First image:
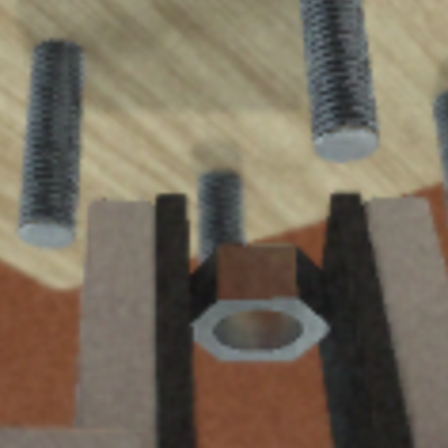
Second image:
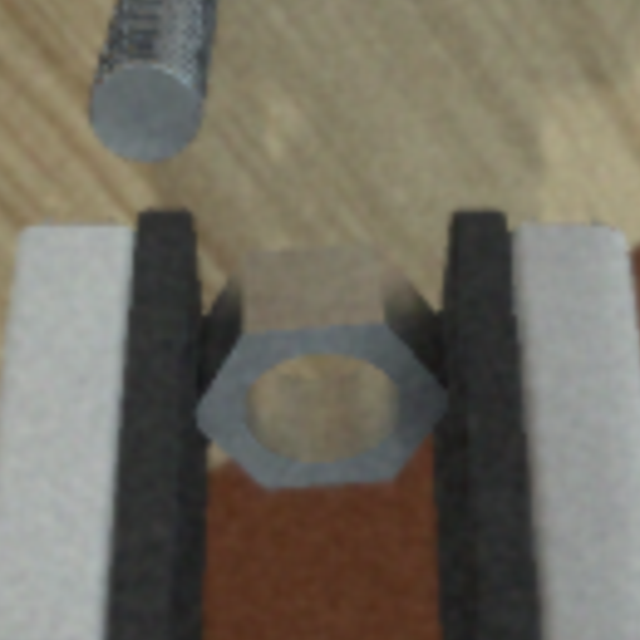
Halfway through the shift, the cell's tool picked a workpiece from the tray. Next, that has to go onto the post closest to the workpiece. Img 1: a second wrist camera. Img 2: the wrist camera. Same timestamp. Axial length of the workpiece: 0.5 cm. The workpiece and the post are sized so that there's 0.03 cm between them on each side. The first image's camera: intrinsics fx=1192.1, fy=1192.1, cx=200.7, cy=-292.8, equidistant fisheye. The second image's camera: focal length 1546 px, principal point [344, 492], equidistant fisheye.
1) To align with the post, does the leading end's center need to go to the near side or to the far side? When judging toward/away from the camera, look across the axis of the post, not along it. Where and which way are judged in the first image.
far side
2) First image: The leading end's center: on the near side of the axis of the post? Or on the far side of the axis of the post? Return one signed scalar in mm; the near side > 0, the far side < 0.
4.5
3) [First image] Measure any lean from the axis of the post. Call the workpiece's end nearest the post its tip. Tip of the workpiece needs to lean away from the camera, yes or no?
No
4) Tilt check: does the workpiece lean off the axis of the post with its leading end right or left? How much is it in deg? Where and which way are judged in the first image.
1 degree right
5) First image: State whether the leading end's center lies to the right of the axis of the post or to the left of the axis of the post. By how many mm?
8.1 mm left
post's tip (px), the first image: [347, 147]
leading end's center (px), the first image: [256, 275]
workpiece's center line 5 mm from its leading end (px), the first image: [258, 330]
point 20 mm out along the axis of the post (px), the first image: [369, 361]
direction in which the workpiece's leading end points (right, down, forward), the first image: [0.01, -0.51, 0.86]
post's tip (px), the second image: [144, 115]
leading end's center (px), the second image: [317, 325]
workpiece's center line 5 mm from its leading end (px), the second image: [321, 408]
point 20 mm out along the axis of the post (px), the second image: [97, 355]
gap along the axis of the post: 13.6 mm
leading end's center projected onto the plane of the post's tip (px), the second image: [317, 169]
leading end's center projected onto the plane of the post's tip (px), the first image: [249, 128]
